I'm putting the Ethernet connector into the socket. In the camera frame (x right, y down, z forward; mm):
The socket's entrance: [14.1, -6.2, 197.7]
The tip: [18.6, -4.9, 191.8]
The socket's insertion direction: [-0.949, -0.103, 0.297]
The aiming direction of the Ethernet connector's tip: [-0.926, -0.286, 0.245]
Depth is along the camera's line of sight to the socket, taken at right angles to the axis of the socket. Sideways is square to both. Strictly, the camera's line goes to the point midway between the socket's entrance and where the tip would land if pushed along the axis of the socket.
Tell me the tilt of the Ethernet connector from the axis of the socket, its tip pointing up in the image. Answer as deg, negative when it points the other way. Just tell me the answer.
11
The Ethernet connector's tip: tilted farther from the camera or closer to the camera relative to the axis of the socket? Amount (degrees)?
2° closer
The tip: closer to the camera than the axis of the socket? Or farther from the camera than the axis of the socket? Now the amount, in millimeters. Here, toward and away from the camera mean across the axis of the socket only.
4 mm closer
